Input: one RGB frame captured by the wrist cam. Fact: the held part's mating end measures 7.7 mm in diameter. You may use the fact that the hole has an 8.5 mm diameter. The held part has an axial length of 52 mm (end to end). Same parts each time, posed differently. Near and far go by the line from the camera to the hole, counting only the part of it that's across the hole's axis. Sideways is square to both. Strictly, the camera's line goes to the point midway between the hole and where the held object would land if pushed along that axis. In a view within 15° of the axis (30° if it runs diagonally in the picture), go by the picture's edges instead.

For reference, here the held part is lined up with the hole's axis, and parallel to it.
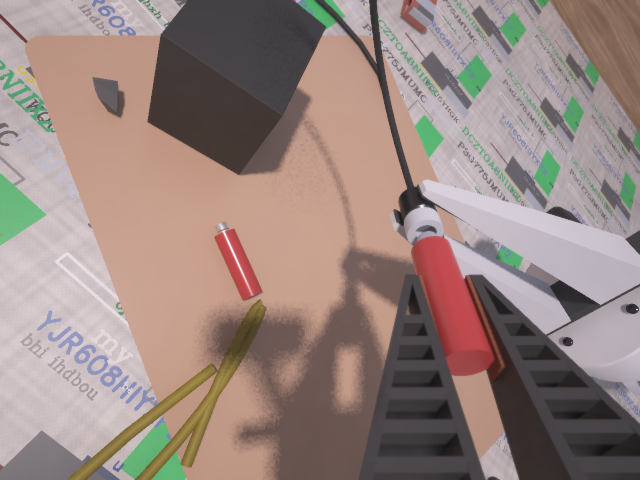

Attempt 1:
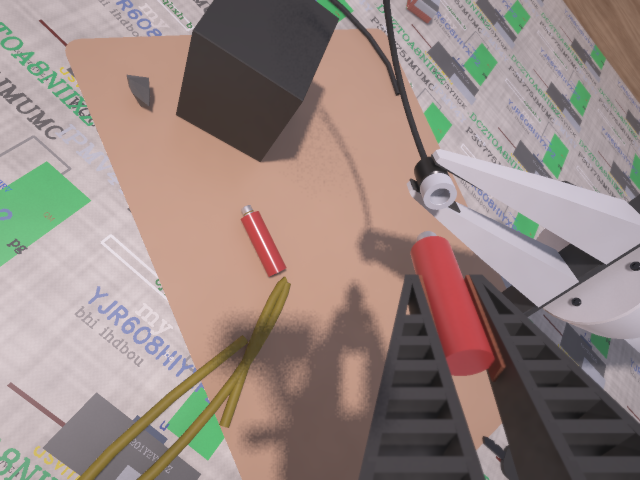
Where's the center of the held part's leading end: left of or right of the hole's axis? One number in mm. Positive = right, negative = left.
-10.6
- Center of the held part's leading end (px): (426, 238)
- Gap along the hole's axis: 25.1 mm

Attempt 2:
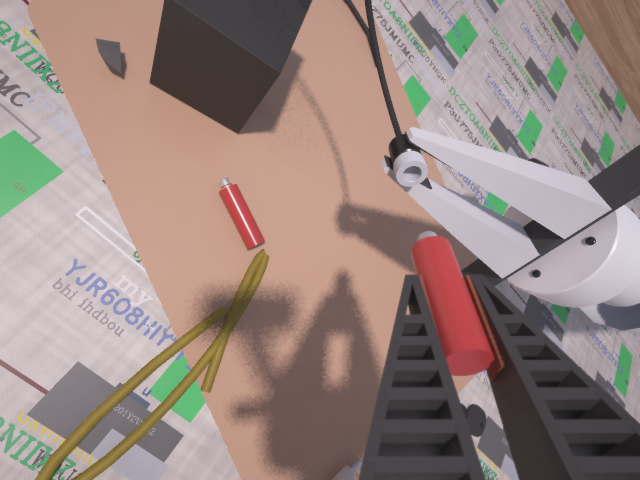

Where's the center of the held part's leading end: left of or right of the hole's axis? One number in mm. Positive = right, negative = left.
-2.4

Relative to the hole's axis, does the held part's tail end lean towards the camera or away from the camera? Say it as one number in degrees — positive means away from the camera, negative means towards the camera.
-5.0
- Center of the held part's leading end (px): (426, 238)
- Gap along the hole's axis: 37.6 mm

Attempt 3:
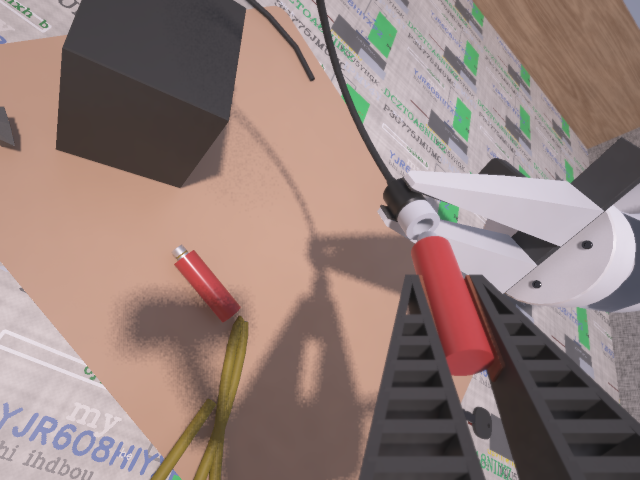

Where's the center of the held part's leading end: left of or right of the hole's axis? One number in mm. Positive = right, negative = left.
-1.3

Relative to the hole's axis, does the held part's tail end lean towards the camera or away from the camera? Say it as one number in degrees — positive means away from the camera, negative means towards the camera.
-13.7
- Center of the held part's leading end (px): (426, 238)
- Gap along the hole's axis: 3.8 mm
